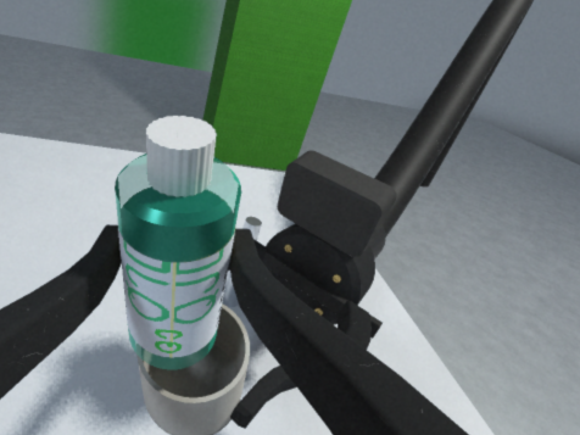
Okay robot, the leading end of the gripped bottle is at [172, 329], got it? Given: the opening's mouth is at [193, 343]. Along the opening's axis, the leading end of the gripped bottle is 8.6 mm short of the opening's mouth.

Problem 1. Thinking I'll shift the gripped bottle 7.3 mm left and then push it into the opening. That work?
Not yet. That move goes the wrong way. Tilt the gripped bottle's back end 3° left, pivoting on its leading end. Move the gripped bottle 7.3 mm right. Then guide it straight in.
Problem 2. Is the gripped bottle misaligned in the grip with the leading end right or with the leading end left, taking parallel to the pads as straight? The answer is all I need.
Left
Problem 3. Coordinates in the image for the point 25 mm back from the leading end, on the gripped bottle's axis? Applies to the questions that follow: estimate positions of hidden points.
[174, 283]
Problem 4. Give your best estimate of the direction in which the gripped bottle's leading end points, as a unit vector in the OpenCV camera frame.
[-0.07, 0.78, 0.62]
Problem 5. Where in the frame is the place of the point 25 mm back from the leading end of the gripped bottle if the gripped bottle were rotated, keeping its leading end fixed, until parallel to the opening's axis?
[171, 283]
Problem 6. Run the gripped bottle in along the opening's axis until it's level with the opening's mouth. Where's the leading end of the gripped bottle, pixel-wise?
[173, 342]
